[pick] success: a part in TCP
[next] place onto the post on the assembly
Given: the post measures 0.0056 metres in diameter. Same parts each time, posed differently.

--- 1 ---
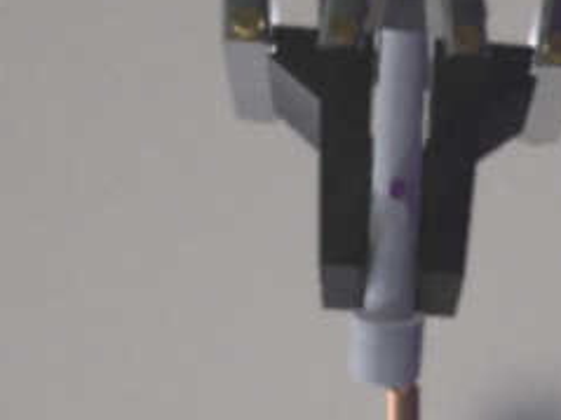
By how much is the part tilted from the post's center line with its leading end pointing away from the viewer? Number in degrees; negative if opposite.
0
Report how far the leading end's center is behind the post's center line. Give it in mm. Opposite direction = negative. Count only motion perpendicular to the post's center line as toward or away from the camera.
-0.7
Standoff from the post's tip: 1.6 mm

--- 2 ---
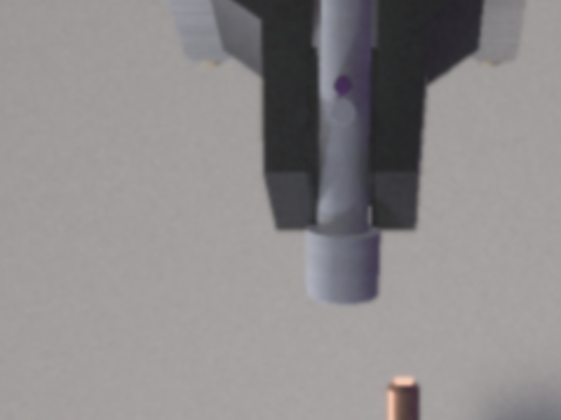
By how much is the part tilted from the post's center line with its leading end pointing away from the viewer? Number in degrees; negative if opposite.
0
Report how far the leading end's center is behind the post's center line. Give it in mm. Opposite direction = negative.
2.7
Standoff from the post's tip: 14.2 mm

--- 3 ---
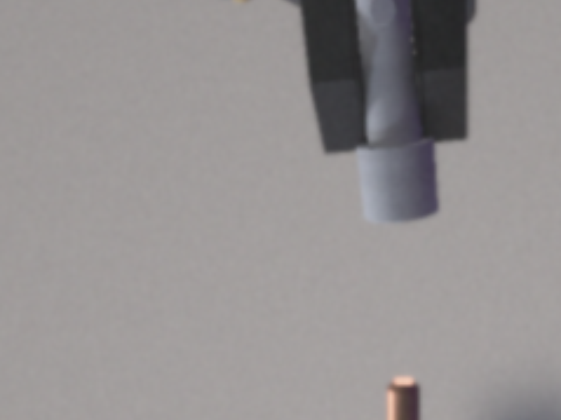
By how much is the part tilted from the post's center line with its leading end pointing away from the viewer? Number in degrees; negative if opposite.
0
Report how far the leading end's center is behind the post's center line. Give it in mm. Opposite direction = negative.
3.6
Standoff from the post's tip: 26.3 mm

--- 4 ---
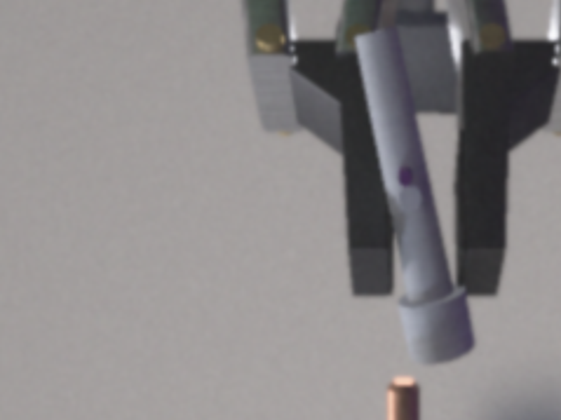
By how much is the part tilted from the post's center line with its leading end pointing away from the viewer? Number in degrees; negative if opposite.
0
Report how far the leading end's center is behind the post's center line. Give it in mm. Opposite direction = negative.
7.5
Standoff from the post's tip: 2.6 mm

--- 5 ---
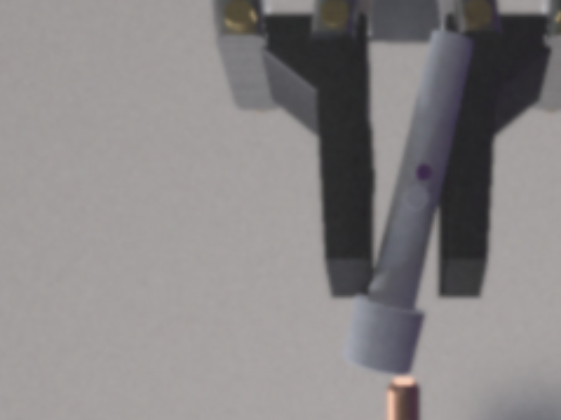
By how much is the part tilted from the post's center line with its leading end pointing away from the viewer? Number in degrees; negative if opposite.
-11
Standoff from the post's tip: 2.9 mm

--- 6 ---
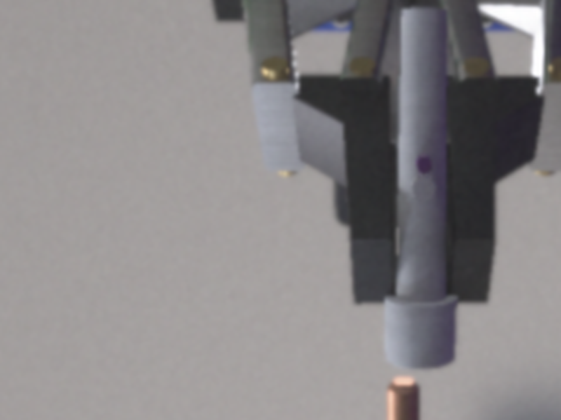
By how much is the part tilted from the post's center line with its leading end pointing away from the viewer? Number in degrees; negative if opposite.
-3
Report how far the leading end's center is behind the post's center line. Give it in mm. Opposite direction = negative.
0.1
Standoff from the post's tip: 4.0 mm
